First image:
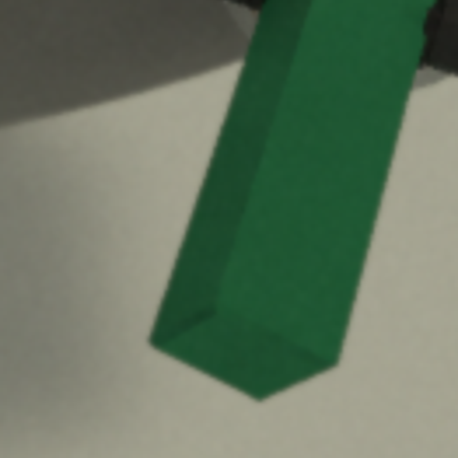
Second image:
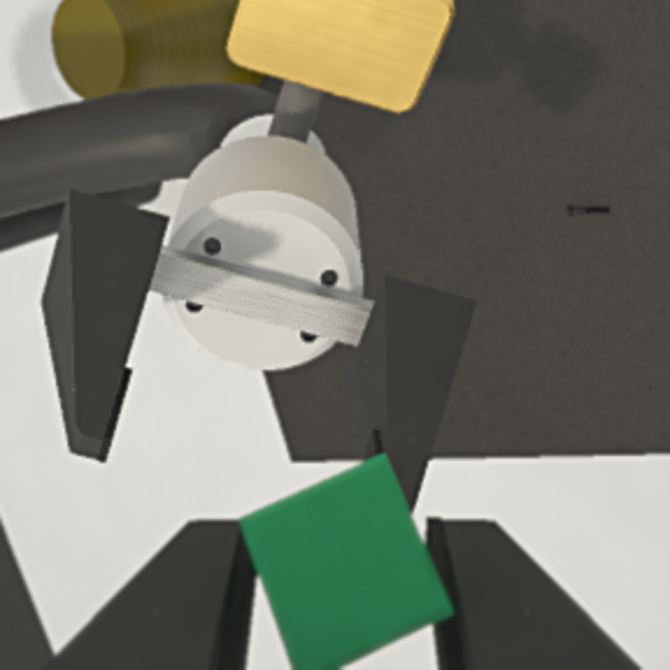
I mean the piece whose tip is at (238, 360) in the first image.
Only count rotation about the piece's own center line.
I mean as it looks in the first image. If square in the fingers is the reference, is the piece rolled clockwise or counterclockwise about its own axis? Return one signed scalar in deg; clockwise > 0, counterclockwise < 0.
23
